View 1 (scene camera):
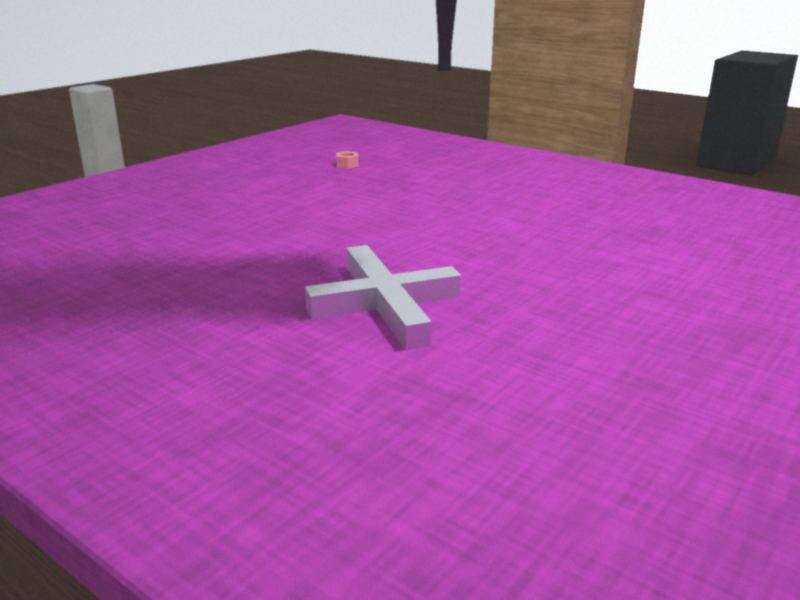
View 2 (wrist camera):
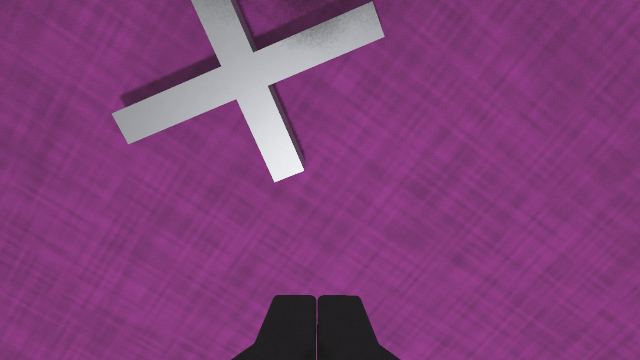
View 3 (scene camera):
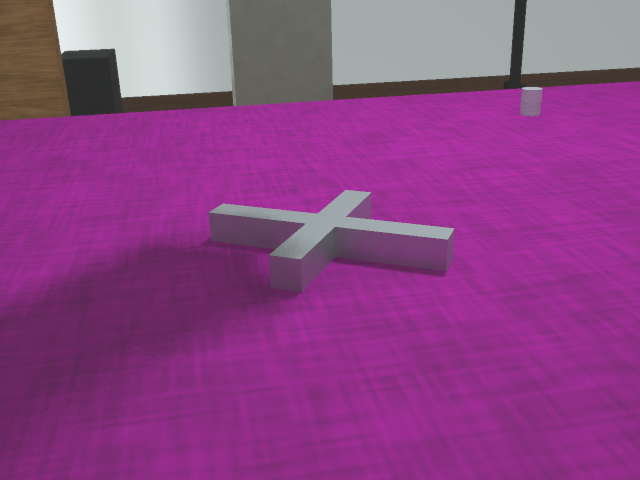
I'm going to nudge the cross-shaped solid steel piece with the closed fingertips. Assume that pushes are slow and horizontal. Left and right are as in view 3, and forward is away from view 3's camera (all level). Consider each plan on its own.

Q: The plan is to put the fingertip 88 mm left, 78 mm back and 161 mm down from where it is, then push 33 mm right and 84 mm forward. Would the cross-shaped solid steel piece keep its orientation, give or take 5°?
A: No.

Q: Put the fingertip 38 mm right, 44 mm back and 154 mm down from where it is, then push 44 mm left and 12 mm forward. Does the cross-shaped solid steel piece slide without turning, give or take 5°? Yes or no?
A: No

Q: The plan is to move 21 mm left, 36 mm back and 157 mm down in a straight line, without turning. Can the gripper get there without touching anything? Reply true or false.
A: false
